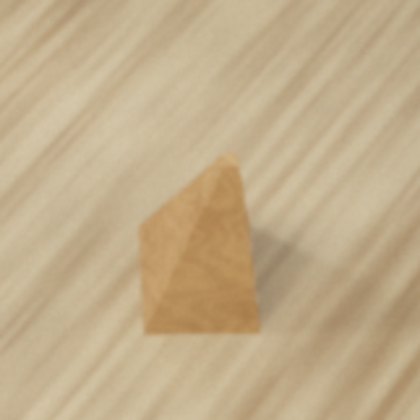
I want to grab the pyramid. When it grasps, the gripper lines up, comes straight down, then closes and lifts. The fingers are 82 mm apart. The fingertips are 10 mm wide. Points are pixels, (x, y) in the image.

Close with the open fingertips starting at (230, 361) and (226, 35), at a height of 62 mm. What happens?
It's held firmly, and lifts cleanly.
